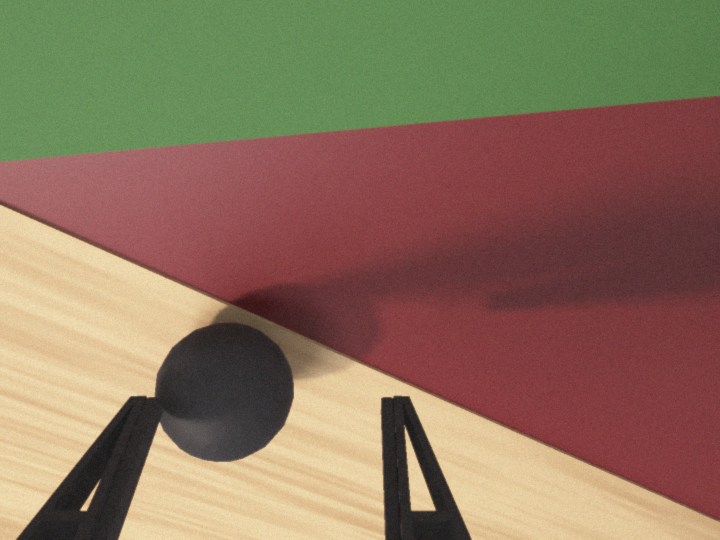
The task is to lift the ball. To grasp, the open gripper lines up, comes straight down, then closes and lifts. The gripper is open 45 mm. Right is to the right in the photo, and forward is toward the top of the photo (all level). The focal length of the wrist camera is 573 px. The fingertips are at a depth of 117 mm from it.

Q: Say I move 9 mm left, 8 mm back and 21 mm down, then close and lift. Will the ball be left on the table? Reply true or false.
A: false
